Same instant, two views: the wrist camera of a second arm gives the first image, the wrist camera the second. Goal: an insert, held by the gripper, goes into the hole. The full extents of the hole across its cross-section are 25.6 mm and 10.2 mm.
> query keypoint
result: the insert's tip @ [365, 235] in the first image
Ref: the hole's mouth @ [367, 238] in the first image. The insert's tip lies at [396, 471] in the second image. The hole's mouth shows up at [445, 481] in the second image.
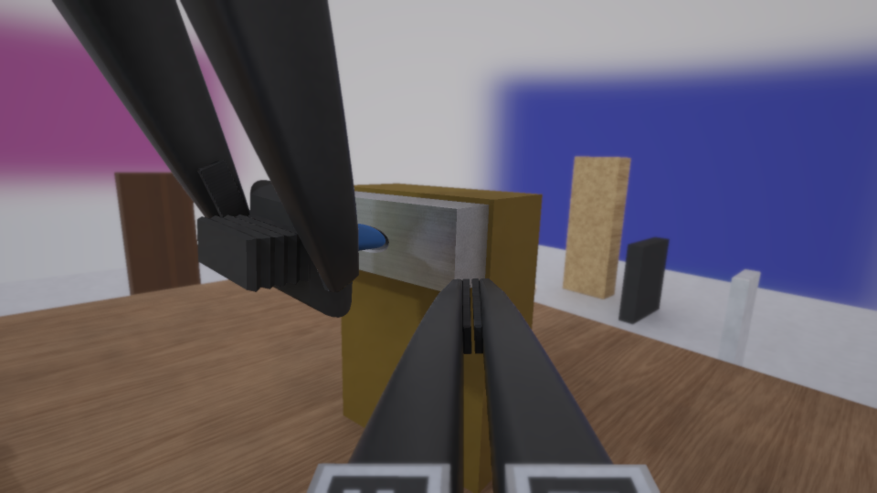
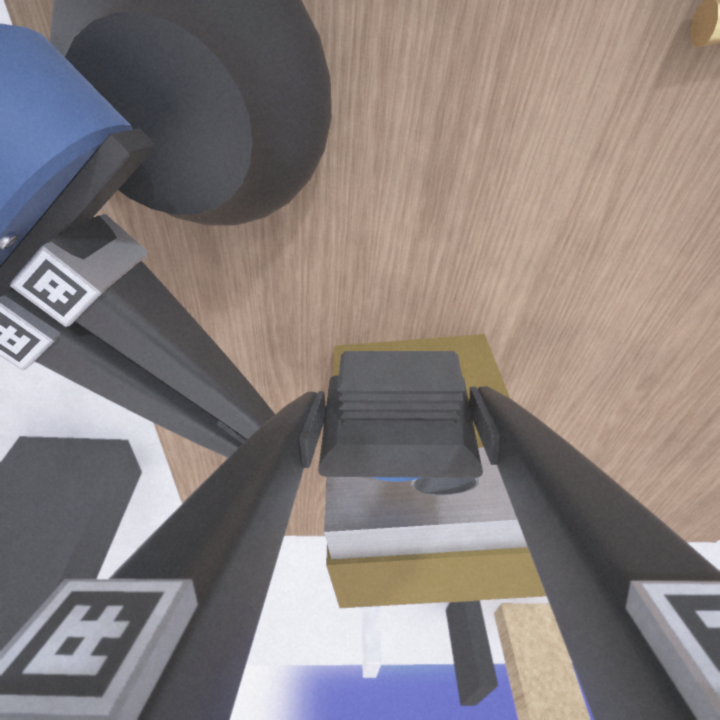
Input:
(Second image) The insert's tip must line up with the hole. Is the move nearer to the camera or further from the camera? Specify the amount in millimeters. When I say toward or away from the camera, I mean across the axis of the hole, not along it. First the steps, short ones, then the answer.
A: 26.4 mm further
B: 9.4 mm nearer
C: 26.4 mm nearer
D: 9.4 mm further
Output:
The second image: tip at [396, 471], hole at [445, 481]
The first image: tip at [365, 235], hole at [367, 238]
Let g be the gap along the axis, d the offset away from the second image's camera, and s the offset to the right in the second image
s ≈ -18.7 mm
In the second image it looks 1.1 mm out along the axis: 0.55 g + 0.83 d + 0.08 s = 1.1
In the first image it looks -1.4 mm across the axis (down is positive): 0.92 d - 0.39 s = -1.4
Solving: g = 19.0 mm, d = -9.4 mm
Answer: D

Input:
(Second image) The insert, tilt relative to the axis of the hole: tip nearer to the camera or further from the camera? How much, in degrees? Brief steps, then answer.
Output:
Tip at [396, 471]
50 mm back along its center line: [399, 375]
If it were straight, that would be at [391, 372]
The difference has a component of 2.6 px nearer to the camera
At about 2.38 px/mm, that's 2.6 / 2.38 = 1.1 mm
Its back end leans asin(1.1 / 50) = 1° that way, so its tip points further from the camera
Answer: Further, 1 deg

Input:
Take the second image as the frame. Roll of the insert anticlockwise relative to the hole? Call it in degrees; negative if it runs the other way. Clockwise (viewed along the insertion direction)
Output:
-3

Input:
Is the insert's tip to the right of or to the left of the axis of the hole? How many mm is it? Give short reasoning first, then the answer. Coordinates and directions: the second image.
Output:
Tip at [396, 471], hole at [445, 481]
Gap along the axis ≈ 19.2 mm
Pushed straight in, it lands at [397, 499]
Its miss has a component of 47.1 px to the left
Scale that way ≈ 2.52 px/mm
Offset = 47.1 / 2.52 = 18.7 mm
Answer: Left, 18.7 mm

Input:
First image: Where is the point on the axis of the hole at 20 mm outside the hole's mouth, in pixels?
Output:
[331, 245]

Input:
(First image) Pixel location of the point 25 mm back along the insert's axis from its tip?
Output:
[307, 242]

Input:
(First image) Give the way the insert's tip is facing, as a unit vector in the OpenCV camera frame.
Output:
[0.64, -0.11, 0.76]

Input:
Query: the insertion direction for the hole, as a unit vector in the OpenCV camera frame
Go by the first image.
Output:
[0.61, -0.15, 0.78]

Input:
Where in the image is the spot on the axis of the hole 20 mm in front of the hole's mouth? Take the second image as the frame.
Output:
[447, 451]

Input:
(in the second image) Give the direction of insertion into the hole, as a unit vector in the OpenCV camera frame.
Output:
[0.08, 0.76, 0.65]

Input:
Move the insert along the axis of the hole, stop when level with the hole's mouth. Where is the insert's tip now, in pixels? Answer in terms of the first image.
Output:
[399, 229]
